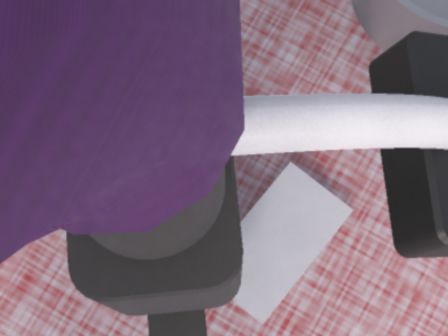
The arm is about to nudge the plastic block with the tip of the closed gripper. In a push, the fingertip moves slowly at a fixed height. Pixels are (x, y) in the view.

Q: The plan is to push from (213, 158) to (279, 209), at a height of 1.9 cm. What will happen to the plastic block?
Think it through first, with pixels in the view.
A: In the view, it goes mostly right.
The center of mass is at (276, 244).
The push's line passes above the center of mass.
Pushing right, above the center of mass, turns it clockwise.
Answer: It slides, and turns clockwise by about 20° (seen from above).
